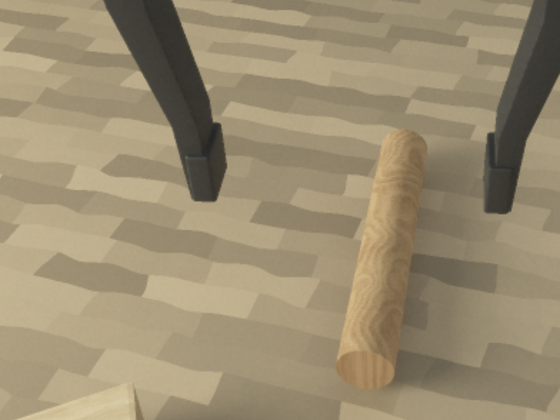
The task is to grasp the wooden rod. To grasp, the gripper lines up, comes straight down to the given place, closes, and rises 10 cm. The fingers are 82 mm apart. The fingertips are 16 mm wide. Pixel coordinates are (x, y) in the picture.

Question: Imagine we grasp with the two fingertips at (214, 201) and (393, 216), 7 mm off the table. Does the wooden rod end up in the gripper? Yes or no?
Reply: No
